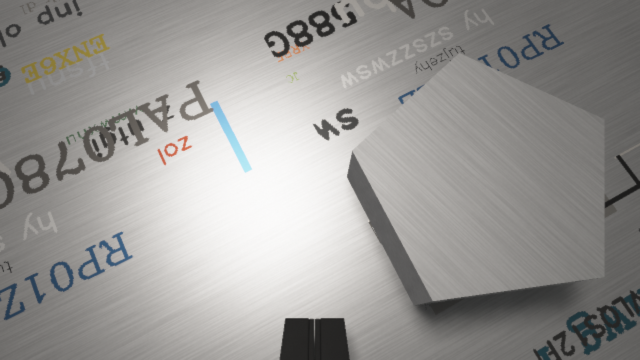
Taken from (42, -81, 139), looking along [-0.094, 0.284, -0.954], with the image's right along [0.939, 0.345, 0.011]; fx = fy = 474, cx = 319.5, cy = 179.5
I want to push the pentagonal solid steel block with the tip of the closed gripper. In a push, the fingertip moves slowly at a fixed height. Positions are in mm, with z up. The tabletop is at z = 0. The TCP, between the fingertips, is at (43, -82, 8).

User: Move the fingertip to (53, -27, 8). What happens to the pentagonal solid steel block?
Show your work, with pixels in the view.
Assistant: The push goes from (314, 335) to (412, 163).
In the view, it goes mostly up.
The center of mass is at (475, 186). Projected to the push's height, it's at (471, 190).
The push's line passes left of the center of mass.
Pushing up, left of the center of mass, turns it clockwise.
Answer: It slides, and turns clockwise by about 25° (seen from above).

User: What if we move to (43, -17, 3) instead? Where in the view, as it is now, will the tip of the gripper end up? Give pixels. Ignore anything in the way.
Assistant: (387, 127)
